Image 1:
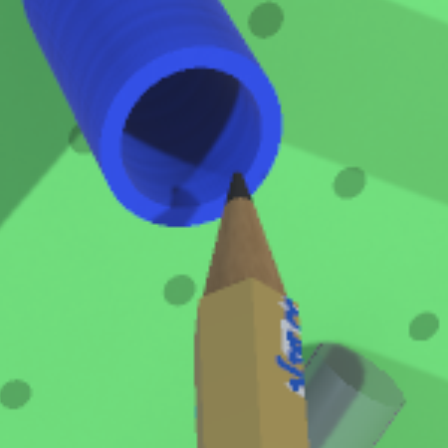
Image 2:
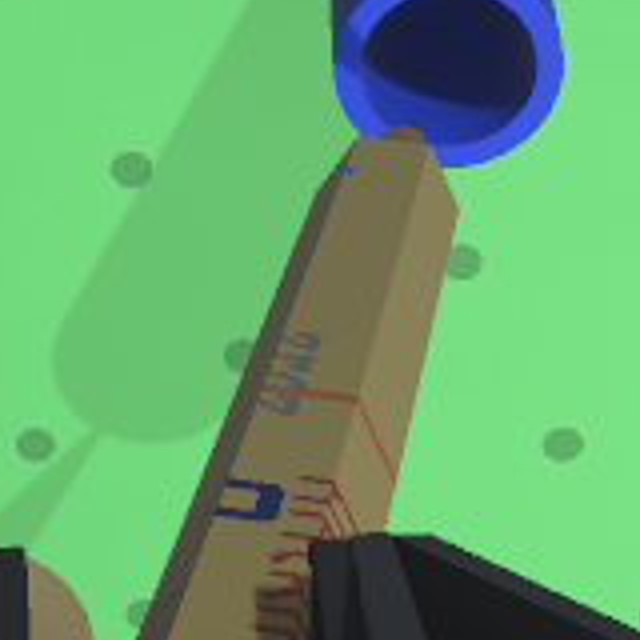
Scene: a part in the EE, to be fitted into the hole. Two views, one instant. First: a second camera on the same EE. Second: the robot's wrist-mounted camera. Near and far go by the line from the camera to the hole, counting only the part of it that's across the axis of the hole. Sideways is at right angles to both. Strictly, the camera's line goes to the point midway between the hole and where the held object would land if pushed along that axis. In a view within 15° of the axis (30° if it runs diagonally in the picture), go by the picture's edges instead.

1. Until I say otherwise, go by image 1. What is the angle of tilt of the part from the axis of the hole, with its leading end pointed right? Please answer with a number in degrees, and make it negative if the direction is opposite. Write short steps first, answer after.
Leading end at (237, 176)
30 mm back along its center line: (249, 408)
If it were straight, that would be at (342, 360)
The difference has a component of 104.5 px left
At about 13.0 px/mm, that's 104.5 / 13.0 = 8.0 mm
Its rear end leans asin(8.0 / 30) = 15° that way, so its leading end points right
Answer: 15
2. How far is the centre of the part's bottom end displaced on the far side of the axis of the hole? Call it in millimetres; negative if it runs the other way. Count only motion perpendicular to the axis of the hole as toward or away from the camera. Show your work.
Image 1: leading end at (237, 176), hole at (191, 139)
Image 2: leading end at (410, 127), hole at (448, 68)
Let g be the gap along the axis, d the offset away from image 1's camera, and s the offset to the right in image 1
s ≈ 1.8 mm
In image 1 it looks 4.6 mm out along the axis: 0.51 g + 0.86 d - 0.01 s = 4.6
In image 2 it looks -3.1 mm across the axis (right is positive): -0.95 d + 0.33 s = -3.1
Solving: g = 2.5 mm, d = 3.9 mm
Answer: 3.9
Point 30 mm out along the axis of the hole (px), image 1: (292, 320)
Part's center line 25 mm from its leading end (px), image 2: (380, 221)
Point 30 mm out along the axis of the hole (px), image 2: (475, 284)
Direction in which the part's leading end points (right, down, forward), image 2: [0.20, -0.25, 0.95]
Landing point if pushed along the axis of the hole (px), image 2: (409, 111)
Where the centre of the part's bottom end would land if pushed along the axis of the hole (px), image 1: (230, 163)
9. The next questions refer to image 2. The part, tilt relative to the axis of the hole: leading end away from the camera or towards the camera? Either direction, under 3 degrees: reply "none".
Away
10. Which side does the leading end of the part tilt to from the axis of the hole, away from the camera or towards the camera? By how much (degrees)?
Away, 15 degrees
